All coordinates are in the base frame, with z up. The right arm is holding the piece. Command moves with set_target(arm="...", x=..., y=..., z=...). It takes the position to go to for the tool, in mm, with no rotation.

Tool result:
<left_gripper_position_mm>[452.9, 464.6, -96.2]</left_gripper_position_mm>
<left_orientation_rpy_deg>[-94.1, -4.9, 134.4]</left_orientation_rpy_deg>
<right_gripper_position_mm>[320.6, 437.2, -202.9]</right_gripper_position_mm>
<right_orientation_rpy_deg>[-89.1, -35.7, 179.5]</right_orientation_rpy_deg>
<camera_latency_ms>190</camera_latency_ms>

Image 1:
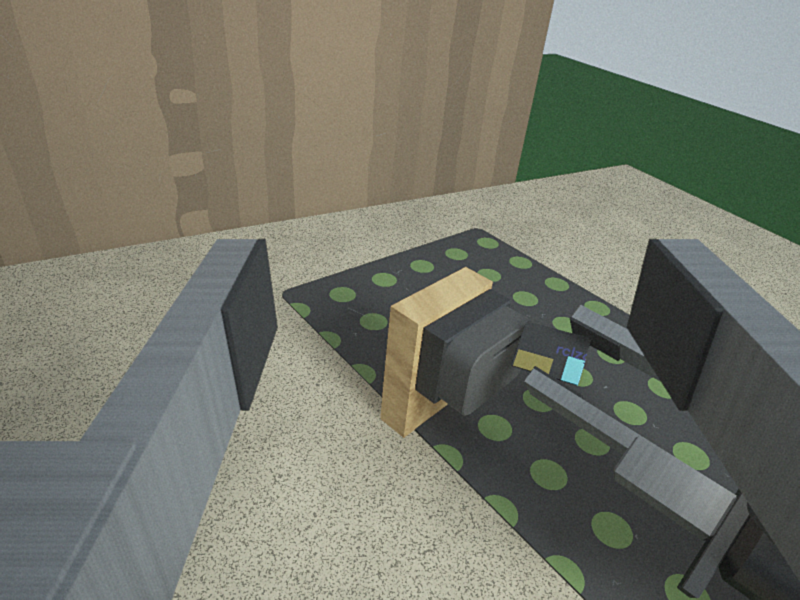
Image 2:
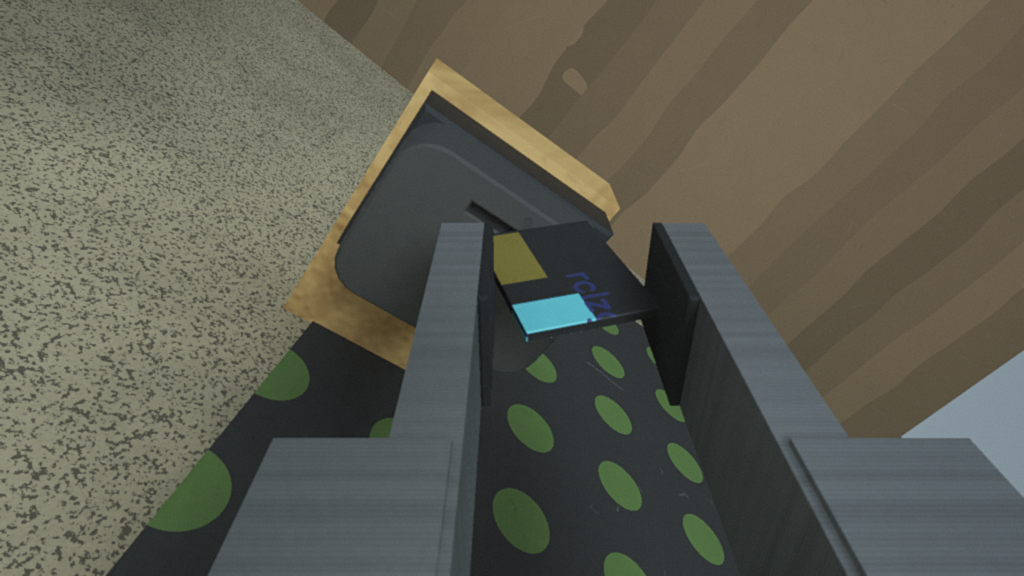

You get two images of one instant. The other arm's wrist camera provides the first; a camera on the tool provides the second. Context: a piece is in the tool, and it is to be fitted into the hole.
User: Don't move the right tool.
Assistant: set_target(arm="right", x=320.6, y=437.2, z=-202.9)
